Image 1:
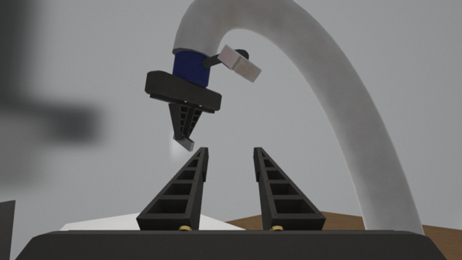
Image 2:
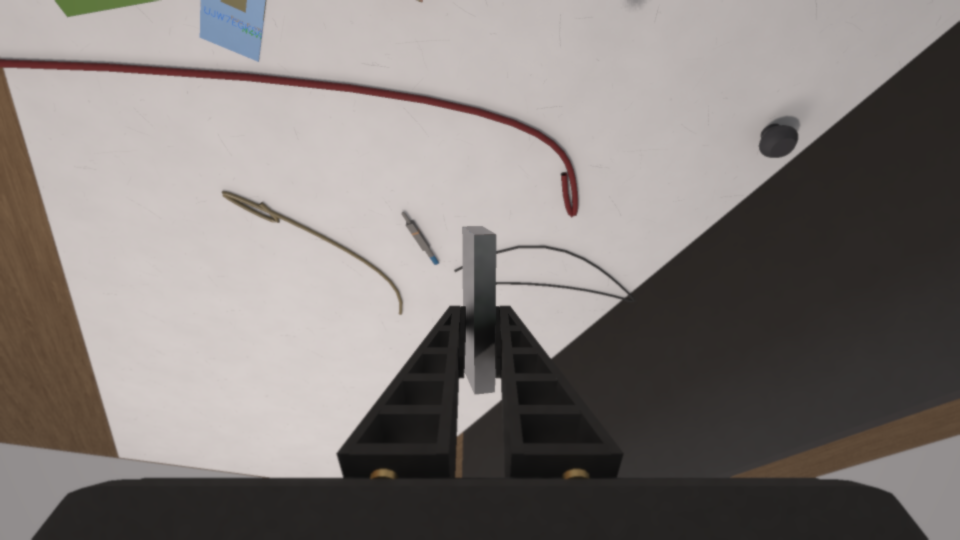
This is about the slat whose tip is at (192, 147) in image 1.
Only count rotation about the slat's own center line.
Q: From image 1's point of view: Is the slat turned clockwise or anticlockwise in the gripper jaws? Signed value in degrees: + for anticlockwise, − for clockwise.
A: 13

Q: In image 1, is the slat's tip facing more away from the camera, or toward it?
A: toward

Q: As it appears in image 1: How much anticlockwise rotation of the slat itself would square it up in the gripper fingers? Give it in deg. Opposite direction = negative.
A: -13
